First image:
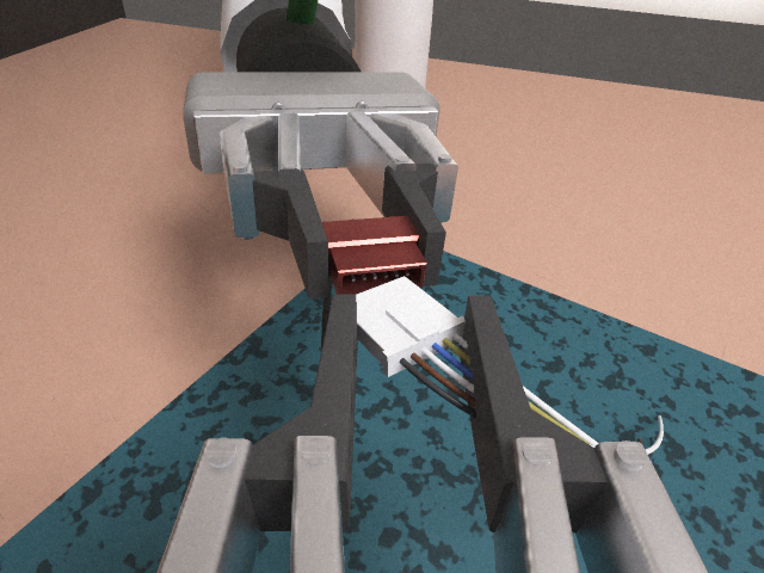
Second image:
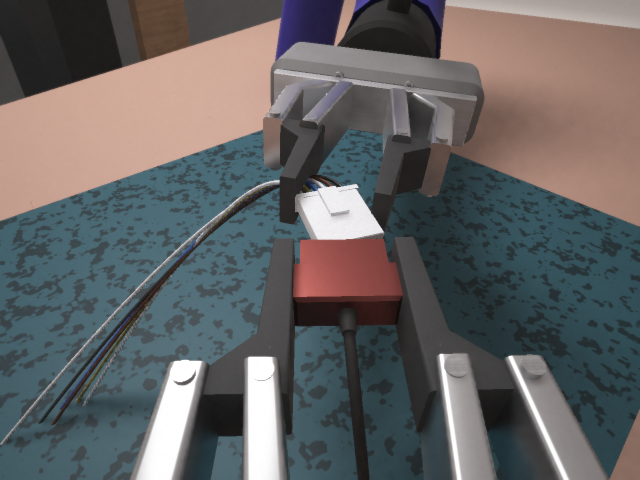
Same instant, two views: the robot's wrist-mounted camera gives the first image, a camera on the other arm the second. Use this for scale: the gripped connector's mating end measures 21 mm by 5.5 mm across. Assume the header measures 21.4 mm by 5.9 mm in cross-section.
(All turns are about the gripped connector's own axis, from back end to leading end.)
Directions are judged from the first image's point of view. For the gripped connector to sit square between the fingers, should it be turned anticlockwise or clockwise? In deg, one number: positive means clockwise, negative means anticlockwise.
2

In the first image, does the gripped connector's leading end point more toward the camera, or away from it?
Away
